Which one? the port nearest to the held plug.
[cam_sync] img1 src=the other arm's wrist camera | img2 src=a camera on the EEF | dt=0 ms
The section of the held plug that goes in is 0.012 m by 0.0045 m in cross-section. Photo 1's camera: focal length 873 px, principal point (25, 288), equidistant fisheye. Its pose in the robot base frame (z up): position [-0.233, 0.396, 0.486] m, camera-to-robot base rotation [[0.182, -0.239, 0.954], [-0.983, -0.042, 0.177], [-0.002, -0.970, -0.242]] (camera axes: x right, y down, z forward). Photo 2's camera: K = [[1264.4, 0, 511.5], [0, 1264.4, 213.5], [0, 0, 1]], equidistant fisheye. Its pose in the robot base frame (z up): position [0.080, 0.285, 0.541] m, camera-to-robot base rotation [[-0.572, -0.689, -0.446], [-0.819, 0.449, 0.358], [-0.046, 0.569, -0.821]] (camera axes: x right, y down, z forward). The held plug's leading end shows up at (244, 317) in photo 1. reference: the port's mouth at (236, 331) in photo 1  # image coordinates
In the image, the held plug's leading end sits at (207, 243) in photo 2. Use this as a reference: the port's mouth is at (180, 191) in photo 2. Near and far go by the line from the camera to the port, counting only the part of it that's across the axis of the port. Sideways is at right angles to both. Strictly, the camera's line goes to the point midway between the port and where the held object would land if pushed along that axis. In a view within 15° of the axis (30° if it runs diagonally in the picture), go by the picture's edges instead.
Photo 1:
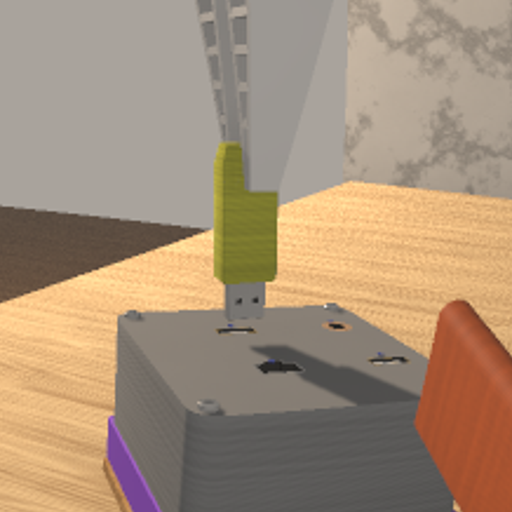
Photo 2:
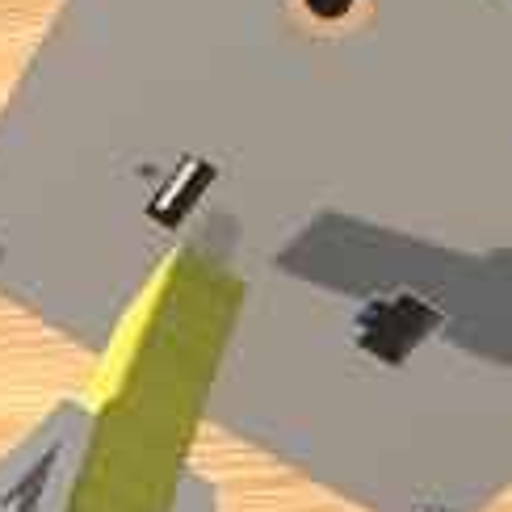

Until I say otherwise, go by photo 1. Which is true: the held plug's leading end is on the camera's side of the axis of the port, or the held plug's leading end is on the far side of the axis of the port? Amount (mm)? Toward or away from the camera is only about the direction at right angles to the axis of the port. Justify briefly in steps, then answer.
Photo 1: leading end at (244, 317), port at (236, 331)
Photo 2: leading end at (207, 243), port at (180, 191)
Let g be the gap along the axis, d the offset away from photo 1's camera, and s the offset to the right in photo 1
s ≈ 2.3 mm
In photo 1 it looks 4.5 mm out along the axis: 0.96 g + 0.28 d = 4.5
In photo 2 it looks 6.0 mm across the axis (right is positive): -0.86 d + 0.5 s = 6.0
Solving: g = 6.3 mm, d = -5.6 mm
Final answer: 5.6 mm to the camera's side
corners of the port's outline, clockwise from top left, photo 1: (214, 329), (251, 328), (257, 332), (219, 334)
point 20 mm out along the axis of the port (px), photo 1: (239, 269)
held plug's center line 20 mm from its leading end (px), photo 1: (245, 253)
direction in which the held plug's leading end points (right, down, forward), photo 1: [0.04, 0.97, 0.24]
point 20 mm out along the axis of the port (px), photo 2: (138, 284)
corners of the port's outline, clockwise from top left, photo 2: (187, 150), (219, 171), (174, 231), (142, 211)
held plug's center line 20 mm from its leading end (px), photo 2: (164, 347)
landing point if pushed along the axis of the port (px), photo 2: (218, 215)
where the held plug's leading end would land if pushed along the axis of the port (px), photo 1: (242, 336)
